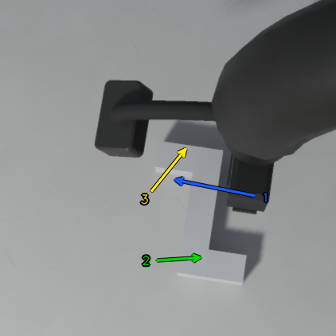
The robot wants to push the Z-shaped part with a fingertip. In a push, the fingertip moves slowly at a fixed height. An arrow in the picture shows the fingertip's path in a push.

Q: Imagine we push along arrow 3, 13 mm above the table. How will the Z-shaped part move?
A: It slides, and turns clockwise by about 20° (seen from above).
